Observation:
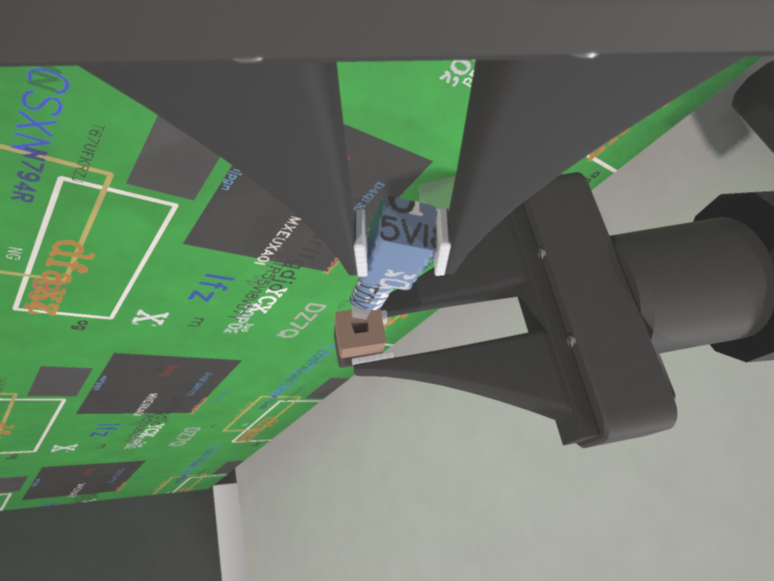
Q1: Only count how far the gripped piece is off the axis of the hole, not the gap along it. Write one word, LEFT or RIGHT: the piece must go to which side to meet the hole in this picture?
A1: RIGHT
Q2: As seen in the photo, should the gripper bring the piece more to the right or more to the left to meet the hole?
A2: It should bring it more to the right.
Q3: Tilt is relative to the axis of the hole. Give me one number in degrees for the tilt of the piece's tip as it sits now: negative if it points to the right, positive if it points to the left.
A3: +8°
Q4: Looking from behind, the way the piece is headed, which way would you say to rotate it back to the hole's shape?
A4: Counterclockwise.
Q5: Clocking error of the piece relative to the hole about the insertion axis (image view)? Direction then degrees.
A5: CW 15 deg
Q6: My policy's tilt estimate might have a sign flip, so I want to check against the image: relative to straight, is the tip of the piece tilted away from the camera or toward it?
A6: The tip is tilted toward the camera.
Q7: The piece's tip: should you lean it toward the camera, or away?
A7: away
